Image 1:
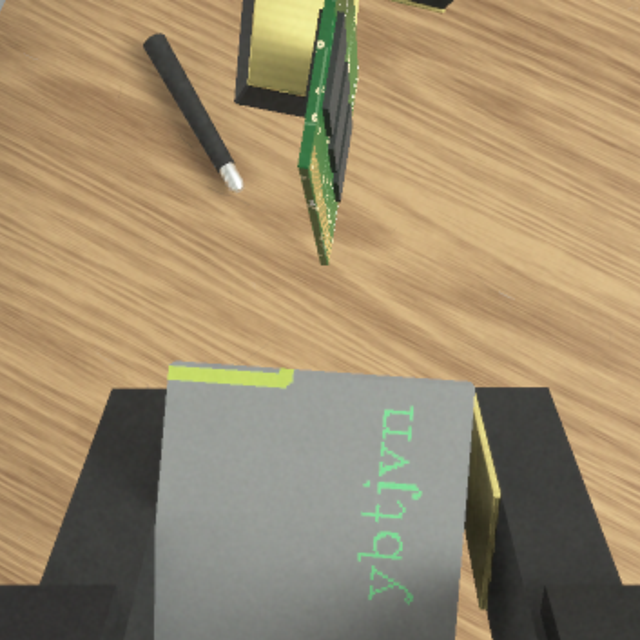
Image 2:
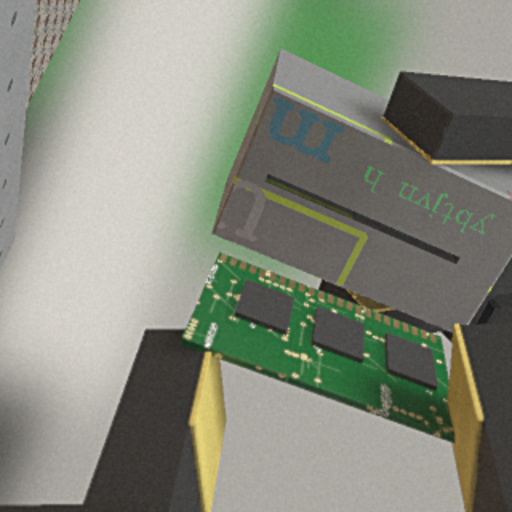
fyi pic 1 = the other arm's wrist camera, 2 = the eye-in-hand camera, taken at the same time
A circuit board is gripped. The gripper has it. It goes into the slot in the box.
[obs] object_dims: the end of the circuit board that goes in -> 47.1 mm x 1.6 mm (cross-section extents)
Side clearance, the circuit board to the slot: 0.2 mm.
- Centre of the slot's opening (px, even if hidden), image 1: (345, 393)
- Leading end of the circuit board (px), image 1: (315, 224)
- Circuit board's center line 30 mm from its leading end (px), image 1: (343, 45)
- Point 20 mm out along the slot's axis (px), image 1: (356, 263)
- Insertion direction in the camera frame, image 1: [-0.08, 1.00, -0.02]
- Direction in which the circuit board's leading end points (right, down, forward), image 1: [-0.15, 0.98, -0.08]
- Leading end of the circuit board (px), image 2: (331, 298)
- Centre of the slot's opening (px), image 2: (365, 220)
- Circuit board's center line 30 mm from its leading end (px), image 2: (324, 371)
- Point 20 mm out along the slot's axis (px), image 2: (369, 260)
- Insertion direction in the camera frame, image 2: [-0.02, -0.55, 0.84]
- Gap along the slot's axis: 27 mm
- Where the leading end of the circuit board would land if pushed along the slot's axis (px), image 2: (331, 240)
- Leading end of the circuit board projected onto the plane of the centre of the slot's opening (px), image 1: (301, 392)
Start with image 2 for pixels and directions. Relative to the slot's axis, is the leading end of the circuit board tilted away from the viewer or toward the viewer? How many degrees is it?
Away, 5.2°
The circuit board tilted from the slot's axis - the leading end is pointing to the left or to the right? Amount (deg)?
Right, 2.0°
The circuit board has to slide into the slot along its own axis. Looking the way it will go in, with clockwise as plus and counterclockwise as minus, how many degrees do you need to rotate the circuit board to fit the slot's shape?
+3.1°
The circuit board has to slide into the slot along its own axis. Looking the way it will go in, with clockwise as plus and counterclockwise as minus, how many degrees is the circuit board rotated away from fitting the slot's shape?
-3.1°
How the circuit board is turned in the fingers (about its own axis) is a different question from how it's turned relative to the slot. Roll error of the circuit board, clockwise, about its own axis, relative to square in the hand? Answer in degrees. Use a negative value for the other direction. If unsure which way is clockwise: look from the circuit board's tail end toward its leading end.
22.6
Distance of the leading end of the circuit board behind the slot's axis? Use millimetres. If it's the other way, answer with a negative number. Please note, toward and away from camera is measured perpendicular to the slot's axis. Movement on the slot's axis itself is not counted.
4
